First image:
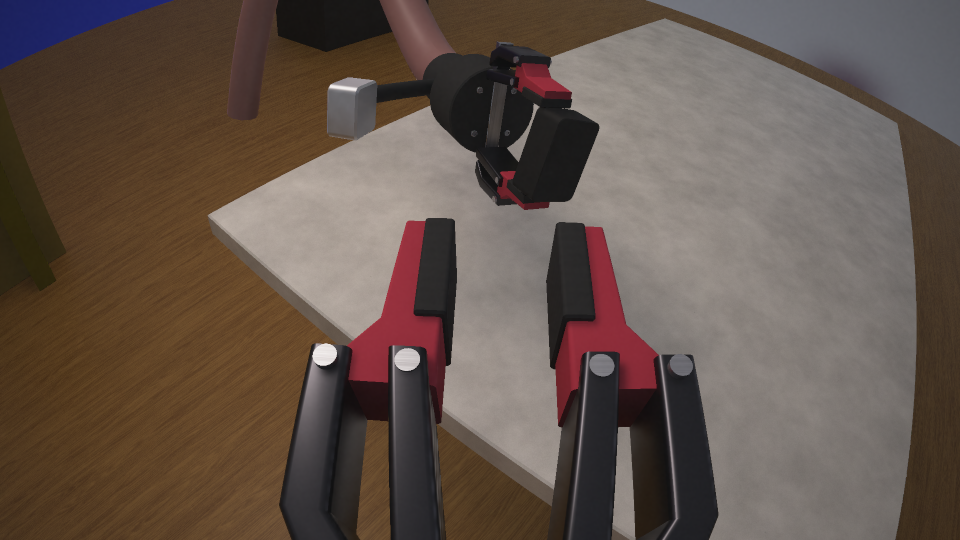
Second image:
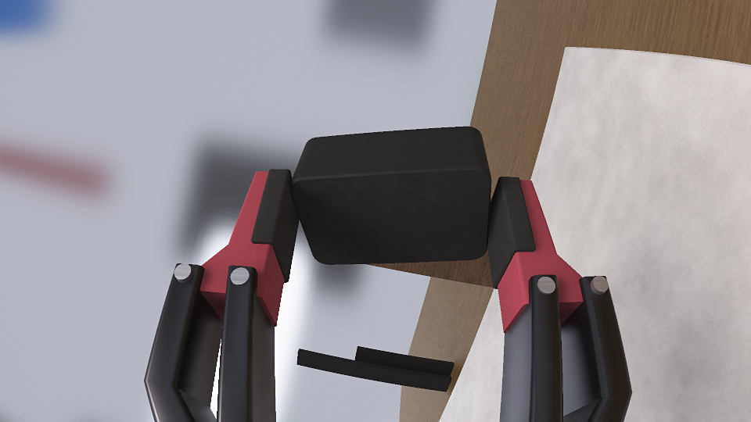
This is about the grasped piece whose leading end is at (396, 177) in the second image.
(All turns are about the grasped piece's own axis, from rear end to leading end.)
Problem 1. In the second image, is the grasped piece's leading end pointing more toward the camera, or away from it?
away
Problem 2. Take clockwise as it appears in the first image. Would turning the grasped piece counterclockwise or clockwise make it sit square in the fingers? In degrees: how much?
counterclockwise, 9 degrees
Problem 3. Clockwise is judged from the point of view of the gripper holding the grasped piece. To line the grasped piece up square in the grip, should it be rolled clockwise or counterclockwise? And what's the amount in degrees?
clockwise, 9 degrees
